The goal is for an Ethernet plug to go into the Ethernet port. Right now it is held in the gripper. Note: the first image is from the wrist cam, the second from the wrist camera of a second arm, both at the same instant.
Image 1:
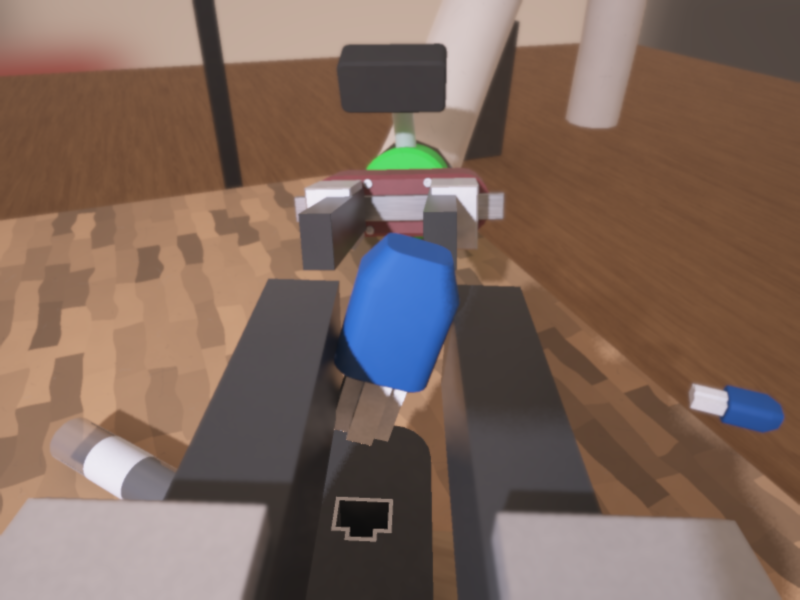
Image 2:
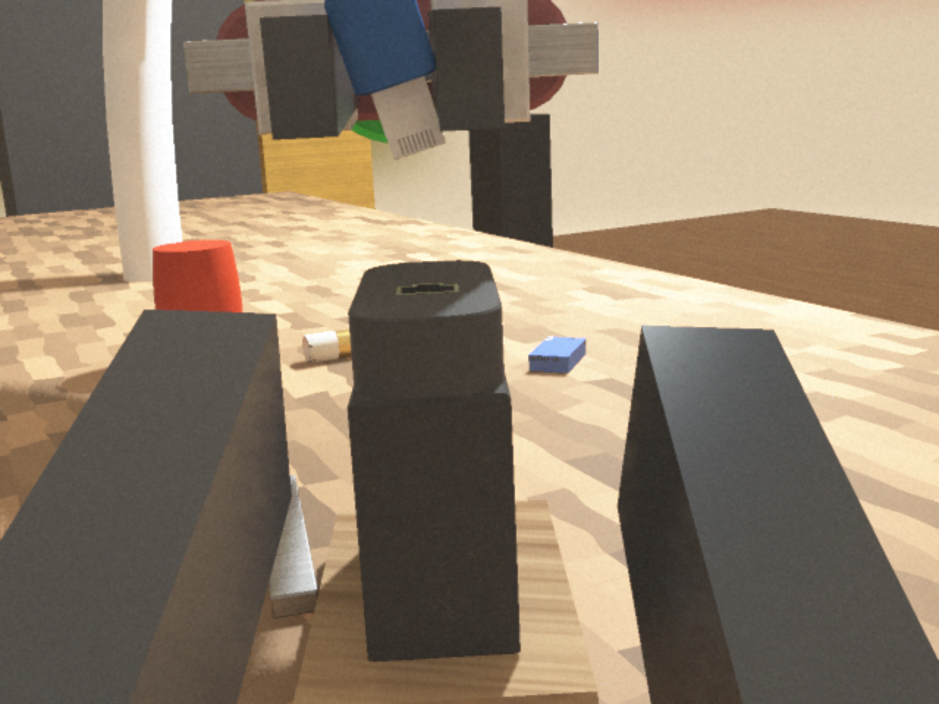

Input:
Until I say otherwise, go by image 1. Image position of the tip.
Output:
(360, 424)
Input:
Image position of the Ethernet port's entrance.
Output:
(362, 514)
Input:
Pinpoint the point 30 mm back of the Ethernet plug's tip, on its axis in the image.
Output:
(403, 296)
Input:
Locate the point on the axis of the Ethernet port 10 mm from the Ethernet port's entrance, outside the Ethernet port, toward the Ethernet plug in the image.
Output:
(362, 488)
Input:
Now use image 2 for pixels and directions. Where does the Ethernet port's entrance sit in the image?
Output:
(427, 289)
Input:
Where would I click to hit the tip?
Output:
(419, 148)
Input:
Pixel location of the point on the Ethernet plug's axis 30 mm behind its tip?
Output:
(372, 8)
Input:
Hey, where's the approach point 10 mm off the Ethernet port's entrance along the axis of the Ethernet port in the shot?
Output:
(424, 244)
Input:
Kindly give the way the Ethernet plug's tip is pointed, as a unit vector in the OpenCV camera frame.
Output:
[0.30, 0.87, 0.40]
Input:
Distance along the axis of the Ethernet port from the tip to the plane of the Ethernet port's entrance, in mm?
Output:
31 mm
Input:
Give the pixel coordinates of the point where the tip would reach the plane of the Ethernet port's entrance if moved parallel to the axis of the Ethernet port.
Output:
(427, 289)
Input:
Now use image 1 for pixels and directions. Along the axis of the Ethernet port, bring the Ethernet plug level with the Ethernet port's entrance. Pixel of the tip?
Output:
(362, 514)
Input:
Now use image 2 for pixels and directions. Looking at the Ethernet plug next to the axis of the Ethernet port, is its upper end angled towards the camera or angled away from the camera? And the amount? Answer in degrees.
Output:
towards, 9°
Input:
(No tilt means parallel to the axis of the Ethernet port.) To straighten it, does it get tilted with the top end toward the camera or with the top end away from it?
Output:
Top away
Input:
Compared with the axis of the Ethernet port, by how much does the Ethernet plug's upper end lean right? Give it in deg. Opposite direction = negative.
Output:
-15
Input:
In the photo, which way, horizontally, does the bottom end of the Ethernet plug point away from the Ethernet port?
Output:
Right
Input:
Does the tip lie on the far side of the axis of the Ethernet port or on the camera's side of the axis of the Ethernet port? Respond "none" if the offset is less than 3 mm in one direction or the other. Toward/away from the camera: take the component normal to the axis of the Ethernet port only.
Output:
none
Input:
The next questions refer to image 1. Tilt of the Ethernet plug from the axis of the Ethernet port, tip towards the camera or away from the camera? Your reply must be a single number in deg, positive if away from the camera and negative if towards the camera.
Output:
-7
